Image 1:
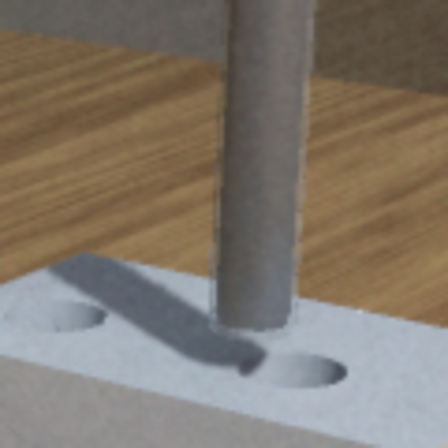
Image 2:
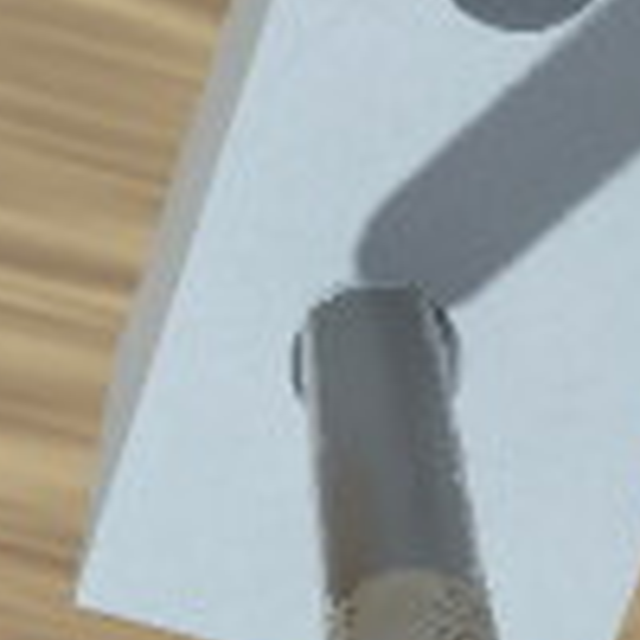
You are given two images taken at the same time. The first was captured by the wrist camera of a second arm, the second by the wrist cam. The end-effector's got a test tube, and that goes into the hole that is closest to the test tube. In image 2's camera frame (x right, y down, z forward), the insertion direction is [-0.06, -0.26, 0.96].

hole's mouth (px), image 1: [292, 370]
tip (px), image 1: [251, 330]
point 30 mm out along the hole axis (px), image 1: [306, 48]
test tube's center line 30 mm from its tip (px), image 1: [268, 3]
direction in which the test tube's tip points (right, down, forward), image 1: [-0.01, 0.94, 0.34]
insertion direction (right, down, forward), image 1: [0.01, 0.92, 0.38]
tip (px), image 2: [369, 332]
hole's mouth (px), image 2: [377, 364]
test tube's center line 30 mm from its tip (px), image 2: [406, 620]
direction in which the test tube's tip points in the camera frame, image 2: [-0.11, -0.26, 0.96]
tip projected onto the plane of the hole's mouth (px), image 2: [368, 304]
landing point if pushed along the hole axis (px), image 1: [250, 367]
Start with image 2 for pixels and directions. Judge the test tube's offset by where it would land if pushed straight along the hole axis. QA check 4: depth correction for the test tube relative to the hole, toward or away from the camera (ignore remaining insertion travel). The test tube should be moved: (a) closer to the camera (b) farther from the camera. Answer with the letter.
b
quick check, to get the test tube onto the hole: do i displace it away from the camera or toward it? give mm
away from the camera, 4 mm
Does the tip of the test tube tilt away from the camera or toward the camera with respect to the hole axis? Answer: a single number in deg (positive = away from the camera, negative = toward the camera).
0
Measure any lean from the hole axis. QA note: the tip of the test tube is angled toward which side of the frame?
Left
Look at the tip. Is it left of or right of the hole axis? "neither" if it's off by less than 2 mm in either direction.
neither
